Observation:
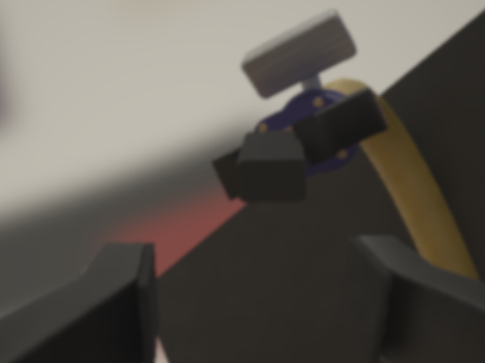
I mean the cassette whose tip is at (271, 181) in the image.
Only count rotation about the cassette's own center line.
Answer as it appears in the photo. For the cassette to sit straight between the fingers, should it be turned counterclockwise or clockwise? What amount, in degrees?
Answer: 25 degrees counterclockwise

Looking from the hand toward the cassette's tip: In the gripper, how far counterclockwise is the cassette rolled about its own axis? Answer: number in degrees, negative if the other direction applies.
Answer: 25
